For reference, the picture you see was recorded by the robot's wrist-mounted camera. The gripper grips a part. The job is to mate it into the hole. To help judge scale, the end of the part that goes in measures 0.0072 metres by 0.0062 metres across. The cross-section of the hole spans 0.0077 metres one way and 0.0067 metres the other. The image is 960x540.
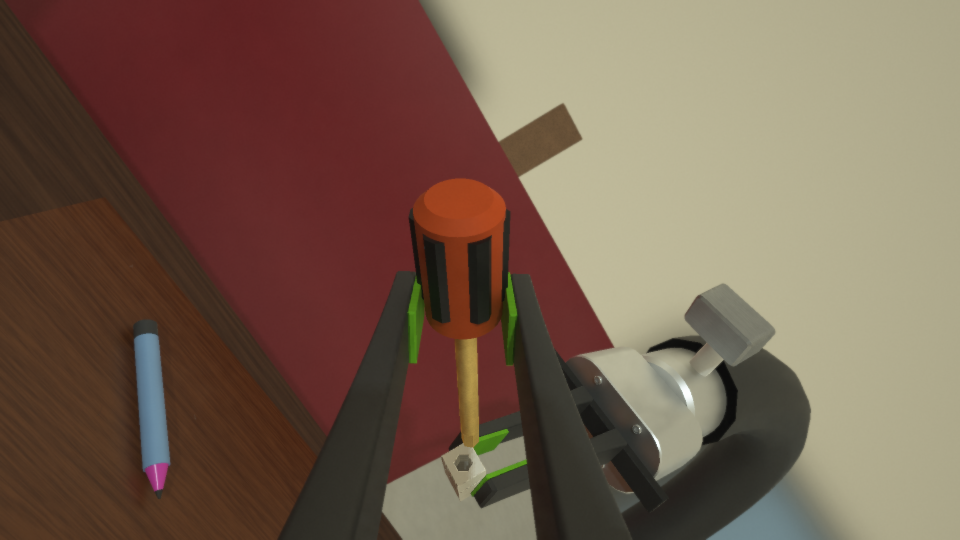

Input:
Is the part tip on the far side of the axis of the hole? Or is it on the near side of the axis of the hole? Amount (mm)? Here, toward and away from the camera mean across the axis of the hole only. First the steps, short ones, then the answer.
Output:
Leading end at (470, 440), hole at (463, 462)
Gap along the axis ≈ 16.5 mm
Pushed straight in, it lands at (471, 453)
Its miss has a component of 7.5 px to the far side
Scale that way ≈ 2.36 px/mm
Offset = 7.5 / 2.36 = 3.2 mm
Answer: Far side, 3.2 mm
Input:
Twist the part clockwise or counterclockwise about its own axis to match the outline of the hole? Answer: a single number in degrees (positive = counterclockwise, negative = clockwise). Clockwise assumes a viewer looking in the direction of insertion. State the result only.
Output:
11
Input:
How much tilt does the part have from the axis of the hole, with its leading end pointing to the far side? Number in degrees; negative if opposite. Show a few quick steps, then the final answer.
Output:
If it were straight, the part would be seen about 20° from end-on
It's seen about 28° from end-on
Its back end leans 28 - 20 = 8° to the far side, so its leading end points to the near side
Answer: -8
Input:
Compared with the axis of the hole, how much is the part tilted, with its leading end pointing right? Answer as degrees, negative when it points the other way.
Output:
-2
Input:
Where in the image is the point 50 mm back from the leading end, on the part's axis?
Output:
(466, 366)
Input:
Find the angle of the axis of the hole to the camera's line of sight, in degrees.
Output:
17°
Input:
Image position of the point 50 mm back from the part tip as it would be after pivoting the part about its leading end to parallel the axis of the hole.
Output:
(464, 387)
